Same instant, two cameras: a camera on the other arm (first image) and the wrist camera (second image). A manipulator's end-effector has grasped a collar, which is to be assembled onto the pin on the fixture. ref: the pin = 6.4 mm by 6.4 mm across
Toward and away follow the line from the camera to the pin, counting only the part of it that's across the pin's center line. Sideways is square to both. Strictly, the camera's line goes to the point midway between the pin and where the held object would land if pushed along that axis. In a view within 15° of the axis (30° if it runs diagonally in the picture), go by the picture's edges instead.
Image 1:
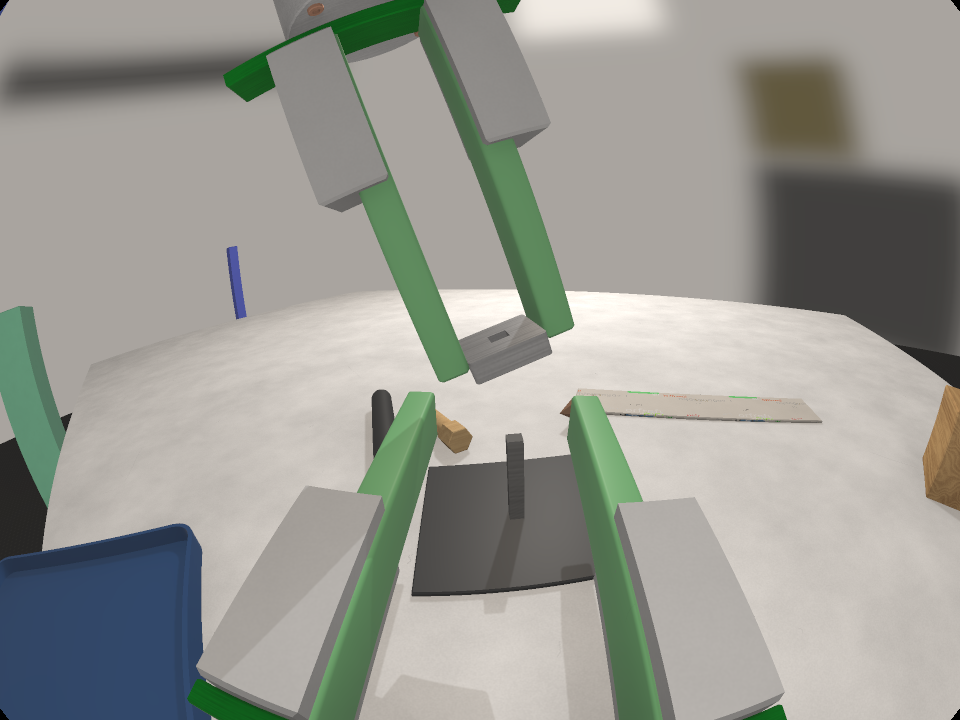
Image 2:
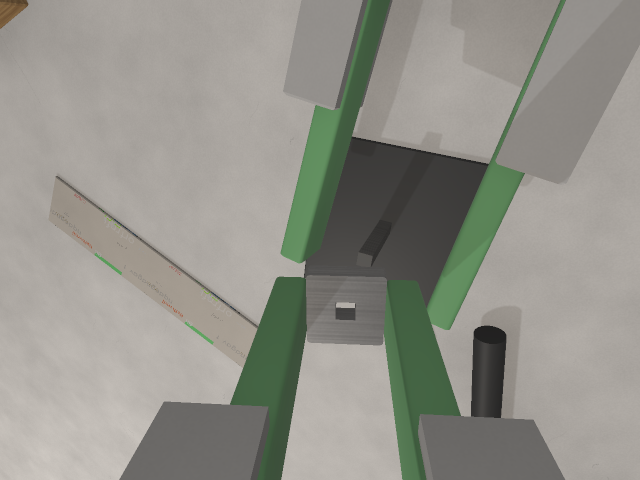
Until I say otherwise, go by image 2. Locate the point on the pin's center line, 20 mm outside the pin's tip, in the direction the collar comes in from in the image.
(350, 282)

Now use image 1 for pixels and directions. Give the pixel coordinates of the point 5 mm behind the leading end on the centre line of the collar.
(501, 343)

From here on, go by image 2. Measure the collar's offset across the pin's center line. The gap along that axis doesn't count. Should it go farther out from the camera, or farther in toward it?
Farther out from the camera, 2 mm.

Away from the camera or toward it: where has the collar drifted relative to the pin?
Toward it

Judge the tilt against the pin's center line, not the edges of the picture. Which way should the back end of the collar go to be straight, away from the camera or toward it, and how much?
Away from the camera, 10 degrees.

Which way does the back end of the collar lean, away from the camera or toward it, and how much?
Toward the camera, 10 degrees.

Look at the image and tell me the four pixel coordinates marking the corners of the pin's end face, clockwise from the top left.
(358, 252), (372, 256), (370, 268), (356, 264)

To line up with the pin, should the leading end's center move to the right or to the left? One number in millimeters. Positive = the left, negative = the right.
2

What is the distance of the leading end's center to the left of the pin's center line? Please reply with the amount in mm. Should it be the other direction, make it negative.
-2

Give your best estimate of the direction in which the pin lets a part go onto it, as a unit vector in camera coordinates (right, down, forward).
[0.36, -0.39, 0.85]

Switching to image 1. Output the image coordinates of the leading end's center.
(505, 356)

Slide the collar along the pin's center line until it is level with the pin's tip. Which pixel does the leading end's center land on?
(509, 439)

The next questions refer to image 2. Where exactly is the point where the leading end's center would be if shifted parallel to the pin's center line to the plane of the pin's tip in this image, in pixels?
(369, 259)

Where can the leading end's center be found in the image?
(345, 299)

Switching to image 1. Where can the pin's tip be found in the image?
(514, 437)

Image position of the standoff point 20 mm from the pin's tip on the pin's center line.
(512, 390)

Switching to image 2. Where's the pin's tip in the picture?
(364, 260)

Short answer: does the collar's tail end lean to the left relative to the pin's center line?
No

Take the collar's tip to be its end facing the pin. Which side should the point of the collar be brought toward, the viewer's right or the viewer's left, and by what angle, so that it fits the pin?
The viewer's right, 14°

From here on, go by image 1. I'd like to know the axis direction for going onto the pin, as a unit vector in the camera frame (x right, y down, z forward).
[0.07, 0.95, 0.29]

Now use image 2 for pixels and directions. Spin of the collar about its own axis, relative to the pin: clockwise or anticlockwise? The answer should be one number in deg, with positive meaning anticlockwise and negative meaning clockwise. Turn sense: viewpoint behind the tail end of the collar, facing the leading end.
8
